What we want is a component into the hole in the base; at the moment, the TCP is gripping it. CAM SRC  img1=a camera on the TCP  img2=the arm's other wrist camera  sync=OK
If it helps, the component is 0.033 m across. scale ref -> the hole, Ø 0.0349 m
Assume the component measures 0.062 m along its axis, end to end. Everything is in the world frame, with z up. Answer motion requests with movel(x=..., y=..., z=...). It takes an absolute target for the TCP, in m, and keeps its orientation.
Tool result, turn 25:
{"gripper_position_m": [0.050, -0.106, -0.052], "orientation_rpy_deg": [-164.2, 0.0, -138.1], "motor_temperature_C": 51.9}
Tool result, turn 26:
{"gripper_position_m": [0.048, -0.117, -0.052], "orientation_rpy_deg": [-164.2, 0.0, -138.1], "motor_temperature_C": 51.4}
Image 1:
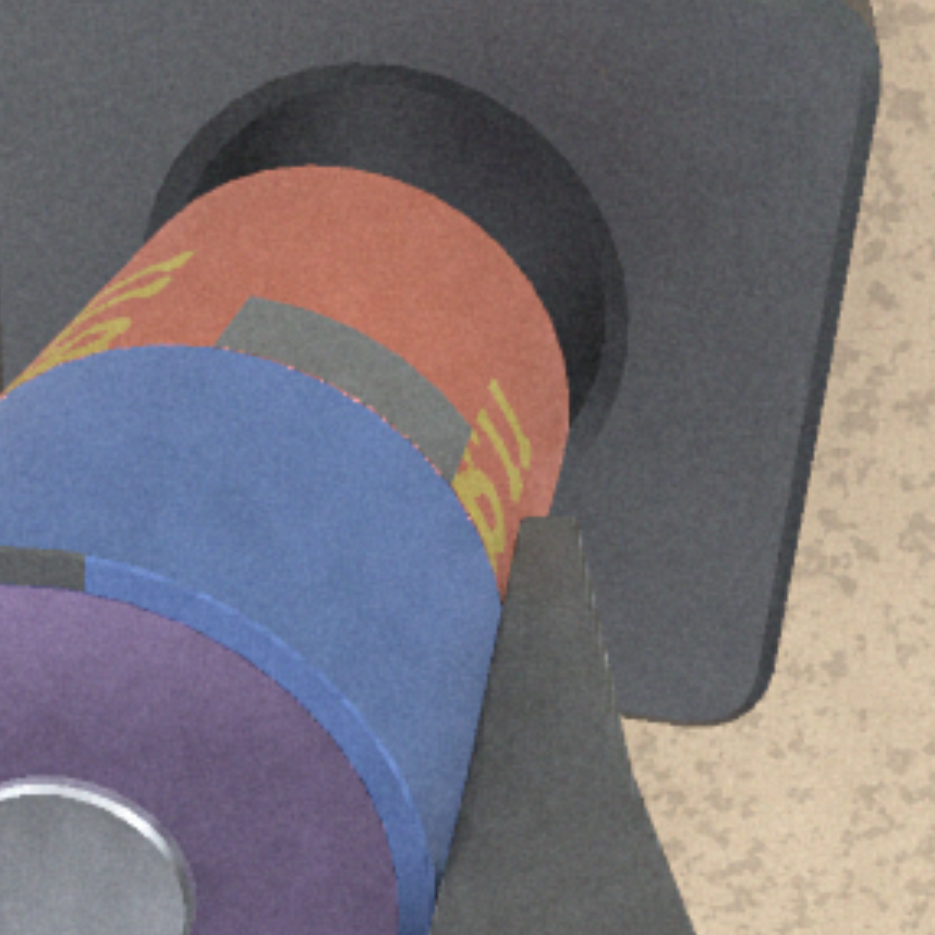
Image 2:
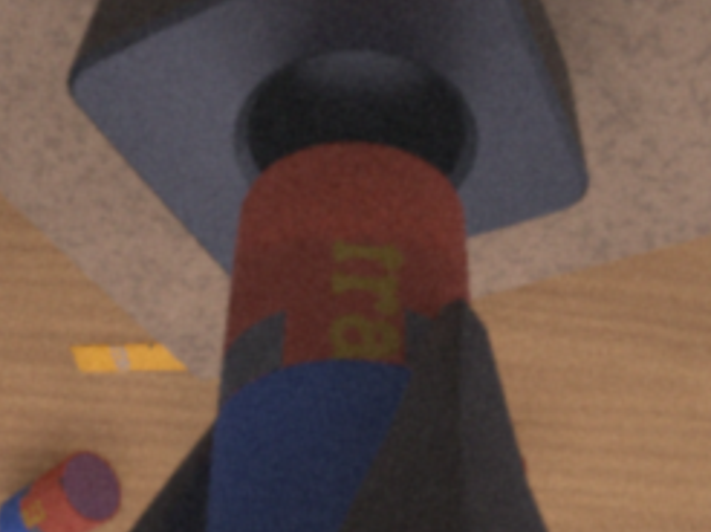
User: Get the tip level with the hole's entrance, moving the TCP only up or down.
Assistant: movel(x=0.048, y=-0.117, z=-0.070)

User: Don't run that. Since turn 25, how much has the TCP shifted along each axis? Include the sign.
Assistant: [-0.002, -0.011, 0.000]
